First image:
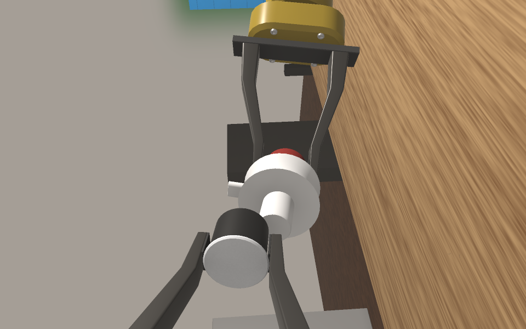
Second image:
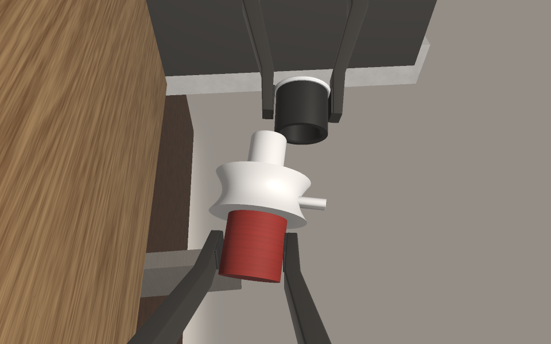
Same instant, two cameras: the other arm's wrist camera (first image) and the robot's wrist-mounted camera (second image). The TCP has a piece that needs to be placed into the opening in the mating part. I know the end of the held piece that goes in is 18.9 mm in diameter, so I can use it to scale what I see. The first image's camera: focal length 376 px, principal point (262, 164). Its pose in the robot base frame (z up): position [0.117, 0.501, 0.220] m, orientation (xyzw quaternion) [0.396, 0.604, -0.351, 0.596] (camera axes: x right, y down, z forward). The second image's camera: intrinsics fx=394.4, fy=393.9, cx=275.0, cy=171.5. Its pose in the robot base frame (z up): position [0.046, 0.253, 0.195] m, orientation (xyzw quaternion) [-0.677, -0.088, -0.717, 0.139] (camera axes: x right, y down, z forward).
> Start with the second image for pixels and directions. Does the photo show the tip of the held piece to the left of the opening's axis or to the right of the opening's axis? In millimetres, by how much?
Left, 16.7 mm
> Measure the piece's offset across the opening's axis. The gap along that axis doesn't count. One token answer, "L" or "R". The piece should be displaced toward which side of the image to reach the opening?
R
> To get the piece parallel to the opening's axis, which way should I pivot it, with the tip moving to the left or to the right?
Left
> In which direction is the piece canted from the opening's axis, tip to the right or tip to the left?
Right
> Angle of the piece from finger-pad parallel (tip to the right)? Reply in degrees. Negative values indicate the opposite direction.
5
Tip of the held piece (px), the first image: (273, 228)
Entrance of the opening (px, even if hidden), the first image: (242, 230)
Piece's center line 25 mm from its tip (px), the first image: (278, 203)
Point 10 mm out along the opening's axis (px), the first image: (244, 219)
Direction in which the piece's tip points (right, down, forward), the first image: [-0.14, 0.45, -0.88]
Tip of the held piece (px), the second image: (269, 137)
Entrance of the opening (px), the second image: (300, 134)
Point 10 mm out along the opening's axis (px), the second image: (300, 152)
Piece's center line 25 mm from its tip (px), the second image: (262, 182)
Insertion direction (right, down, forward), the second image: [0.04, -0.95, 0.32]
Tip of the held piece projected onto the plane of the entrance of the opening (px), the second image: (269, 132)
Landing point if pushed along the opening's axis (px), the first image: (273, 231)
